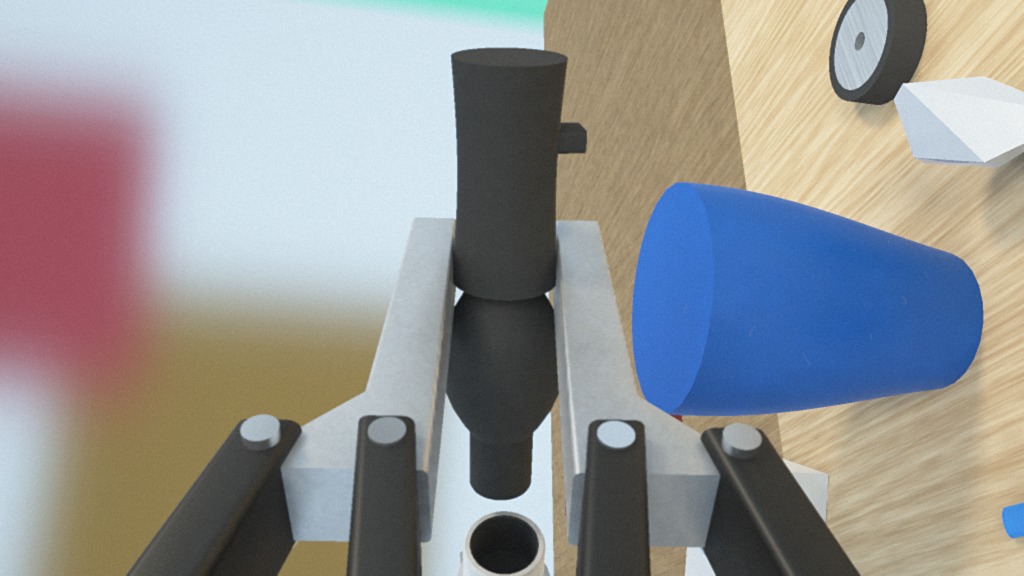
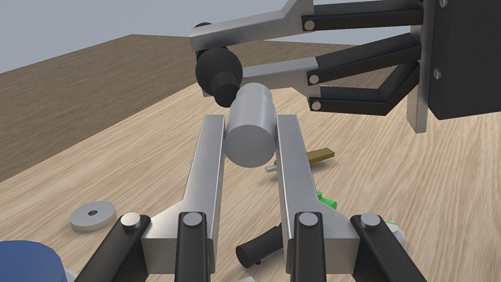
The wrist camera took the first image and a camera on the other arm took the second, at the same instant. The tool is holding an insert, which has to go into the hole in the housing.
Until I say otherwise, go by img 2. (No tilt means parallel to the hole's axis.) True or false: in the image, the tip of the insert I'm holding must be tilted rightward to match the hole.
False
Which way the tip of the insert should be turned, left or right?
It should be turned to the left.
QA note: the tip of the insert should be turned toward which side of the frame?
Left
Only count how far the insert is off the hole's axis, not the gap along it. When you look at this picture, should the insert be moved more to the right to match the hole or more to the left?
right
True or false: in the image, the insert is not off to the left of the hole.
False
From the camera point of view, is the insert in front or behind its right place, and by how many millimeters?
Behind, 2 mm
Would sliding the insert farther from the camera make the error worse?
Yes
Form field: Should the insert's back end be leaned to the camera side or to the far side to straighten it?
The back end should be leaned 5° to the camera side.
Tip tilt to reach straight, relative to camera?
5° away from the camera.
